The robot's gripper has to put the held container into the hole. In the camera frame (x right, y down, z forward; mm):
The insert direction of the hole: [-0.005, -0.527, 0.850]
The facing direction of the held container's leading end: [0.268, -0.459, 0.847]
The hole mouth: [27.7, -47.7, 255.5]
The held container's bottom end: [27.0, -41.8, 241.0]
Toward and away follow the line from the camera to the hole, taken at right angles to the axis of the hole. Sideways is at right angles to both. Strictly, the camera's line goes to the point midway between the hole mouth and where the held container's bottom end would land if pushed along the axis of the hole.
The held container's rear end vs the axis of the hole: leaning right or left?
Left

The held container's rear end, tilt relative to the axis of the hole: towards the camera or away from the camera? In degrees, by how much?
Towards, 8°

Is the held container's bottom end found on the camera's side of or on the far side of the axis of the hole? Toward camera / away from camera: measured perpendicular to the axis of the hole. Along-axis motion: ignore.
Camera's side
